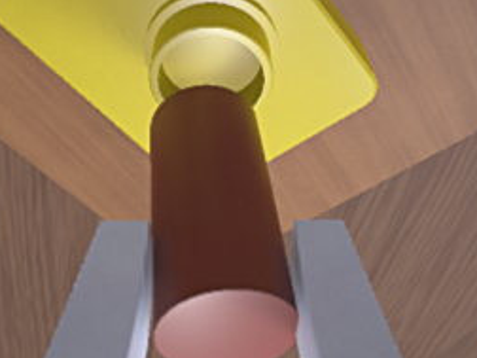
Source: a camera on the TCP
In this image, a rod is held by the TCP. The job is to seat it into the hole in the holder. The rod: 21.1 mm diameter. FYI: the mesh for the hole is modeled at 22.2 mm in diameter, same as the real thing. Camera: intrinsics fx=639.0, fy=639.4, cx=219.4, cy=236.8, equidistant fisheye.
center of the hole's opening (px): (211,81)
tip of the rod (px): (203,129)
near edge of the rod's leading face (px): (204,84)
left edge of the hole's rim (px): (157,80)
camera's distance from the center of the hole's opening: 13.3 cm
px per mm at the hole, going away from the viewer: 4.0
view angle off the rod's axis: 38°
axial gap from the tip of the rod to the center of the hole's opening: 13 mm
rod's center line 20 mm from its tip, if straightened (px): (202,200)
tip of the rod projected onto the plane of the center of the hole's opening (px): (204,93)
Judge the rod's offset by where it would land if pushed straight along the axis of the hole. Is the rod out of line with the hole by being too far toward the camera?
No
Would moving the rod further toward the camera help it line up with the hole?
Yes
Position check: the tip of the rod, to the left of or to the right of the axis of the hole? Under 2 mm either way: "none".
none
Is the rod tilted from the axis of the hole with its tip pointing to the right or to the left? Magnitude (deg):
5° left
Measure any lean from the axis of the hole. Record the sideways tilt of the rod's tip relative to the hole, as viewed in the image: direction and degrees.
Left, 5°
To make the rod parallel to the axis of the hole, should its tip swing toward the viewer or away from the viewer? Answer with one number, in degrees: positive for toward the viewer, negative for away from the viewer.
0
